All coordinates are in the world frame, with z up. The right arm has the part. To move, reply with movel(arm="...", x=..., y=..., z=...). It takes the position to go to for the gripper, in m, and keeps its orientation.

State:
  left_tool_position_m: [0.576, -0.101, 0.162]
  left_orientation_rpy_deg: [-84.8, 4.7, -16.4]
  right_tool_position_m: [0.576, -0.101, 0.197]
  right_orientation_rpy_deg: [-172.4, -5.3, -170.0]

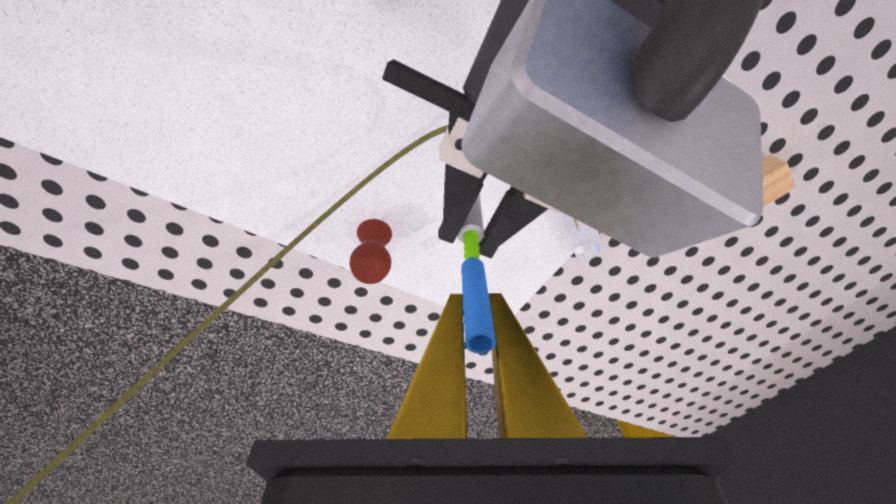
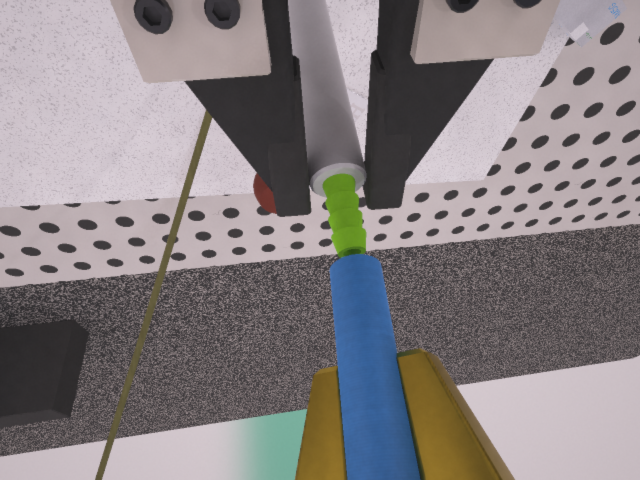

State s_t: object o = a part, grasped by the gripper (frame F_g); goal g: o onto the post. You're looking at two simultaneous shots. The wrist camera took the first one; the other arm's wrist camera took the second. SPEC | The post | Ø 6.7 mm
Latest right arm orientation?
[-172.4, -5.3, -170.0]
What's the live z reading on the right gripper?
0.197
